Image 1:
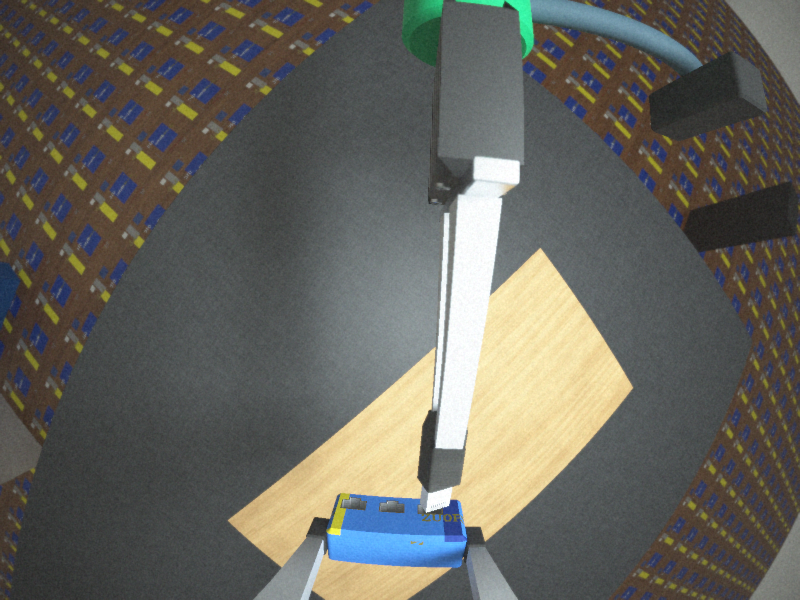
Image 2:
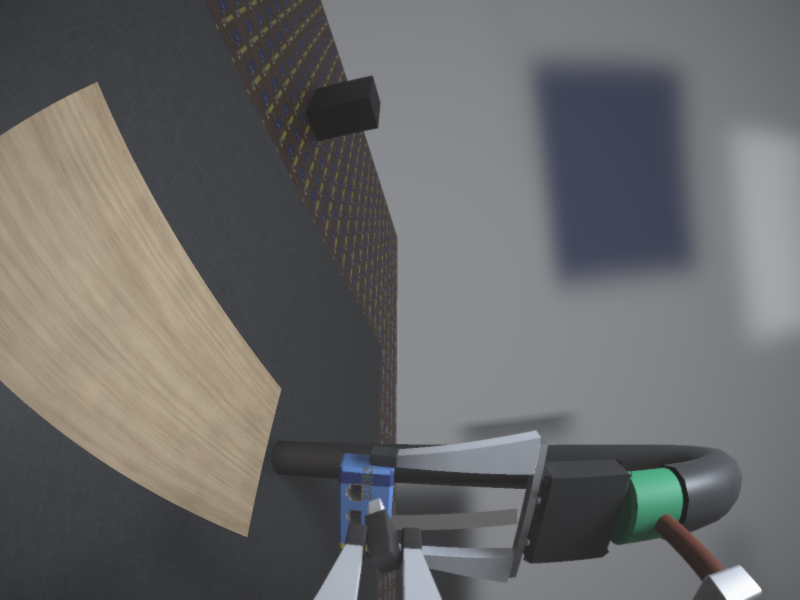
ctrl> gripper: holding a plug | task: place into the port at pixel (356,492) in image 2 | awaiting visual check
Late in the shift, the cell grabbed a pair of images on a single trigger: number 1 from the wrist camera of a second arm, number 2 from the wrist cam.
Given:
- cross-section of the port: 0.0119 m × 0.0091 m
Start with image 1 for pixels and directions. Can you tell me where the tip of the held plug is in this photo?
x=434, y=504
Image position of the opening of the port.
x=430, y=509
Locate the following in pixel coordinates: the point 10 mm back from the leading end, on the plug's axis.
x=436, y=489
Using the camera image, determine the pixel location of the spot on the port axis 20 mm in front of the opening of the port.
x=433, y=478
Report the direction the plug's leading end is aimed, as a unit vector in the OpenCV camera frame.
[-0.05, 0.97, 0.25]
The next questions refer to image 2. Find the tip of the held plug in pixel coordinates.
x=378, y=507
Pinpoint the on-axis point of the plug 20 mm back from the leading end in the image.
x=380, y=527
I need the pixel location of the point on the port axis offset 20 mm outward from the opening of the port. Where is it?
x=352, y=510
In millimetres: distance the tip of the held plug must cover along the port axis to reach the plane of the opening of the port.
14.5 mm
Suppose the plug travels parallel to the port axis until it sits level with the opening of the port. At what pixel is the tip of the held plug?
x=379, y=494
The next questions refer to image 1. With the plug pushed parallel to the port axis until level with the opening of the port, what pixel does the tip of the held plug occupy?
x=431, y=527
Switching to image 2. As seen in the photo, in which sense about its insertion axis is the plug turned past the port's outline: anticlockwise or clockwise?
anticlockwise
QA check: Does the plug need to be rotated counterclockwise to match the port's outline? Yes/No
No
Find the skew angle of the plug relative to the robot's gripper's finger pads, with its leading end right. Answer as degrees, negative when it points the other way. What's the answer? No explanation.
-7.1
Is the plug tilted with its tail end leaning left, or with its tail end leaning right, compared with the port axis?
right
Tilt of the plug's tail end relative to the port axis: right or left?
right
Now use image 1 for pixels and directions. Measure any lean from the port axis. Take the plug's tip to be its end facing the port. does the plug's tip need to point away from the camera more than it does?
no
